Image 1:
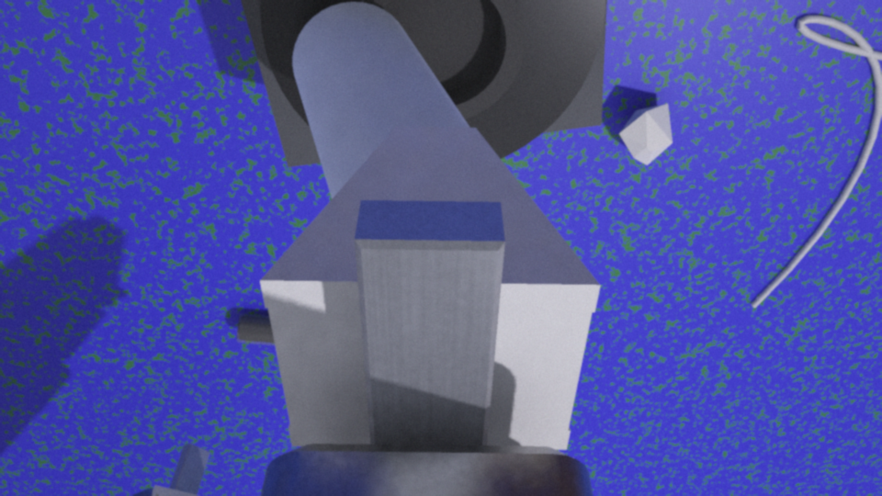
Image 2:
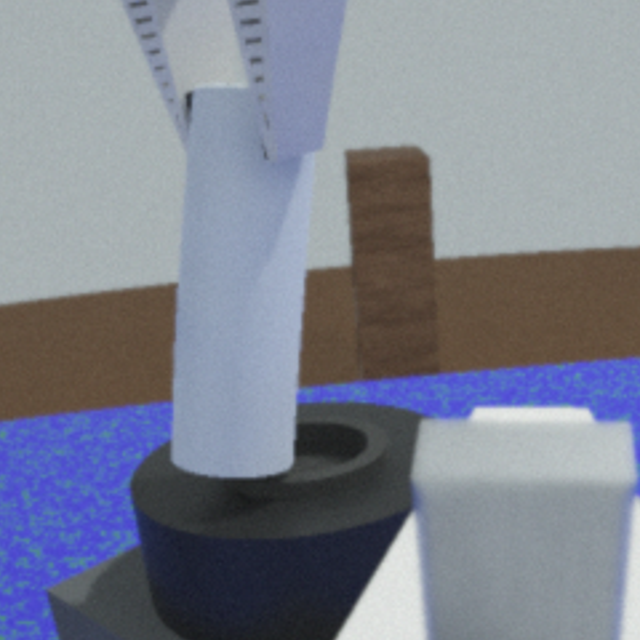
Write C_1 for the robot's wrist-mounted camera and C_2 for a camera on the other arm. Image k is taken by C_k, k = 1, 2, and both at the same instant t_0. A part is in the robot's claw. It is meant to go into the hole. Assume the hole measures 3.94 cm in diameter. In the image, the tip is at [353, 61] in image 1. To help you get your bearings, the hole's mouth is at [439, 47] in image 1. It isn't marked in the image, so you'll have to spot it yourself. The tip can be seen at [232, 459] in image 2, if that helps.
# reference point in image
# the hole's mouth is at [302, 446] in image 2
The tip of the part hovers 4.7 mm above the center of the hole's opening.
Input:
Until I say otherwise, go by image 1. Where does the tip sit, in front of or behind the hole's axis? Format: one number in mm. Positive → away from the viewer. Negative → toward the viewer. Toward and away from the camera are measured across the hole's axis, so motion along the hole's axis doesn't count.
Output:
0.2
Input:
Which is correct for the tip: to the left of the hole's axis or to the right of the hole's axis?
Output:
Left
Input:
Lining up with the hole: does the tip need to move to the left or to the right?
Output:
Right
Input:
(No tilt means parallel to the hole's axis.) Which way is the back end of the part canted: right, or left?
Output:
It's canted right.
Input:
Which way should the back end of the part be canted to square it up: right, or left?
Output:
It should be canted left.
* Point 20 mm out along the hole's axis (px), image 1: [446, 76]
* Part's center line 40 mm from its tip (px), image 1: [383, 126]
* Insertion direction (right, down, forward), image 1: [-0.09, -0.61, 0.78]
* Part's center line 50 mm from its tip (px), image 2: [241, 280]
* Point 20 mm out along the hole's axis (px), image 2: [295, 382]
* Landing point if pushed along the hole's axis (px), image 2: [234, 475]
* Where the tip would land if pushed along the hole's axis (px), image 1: [353, 55]
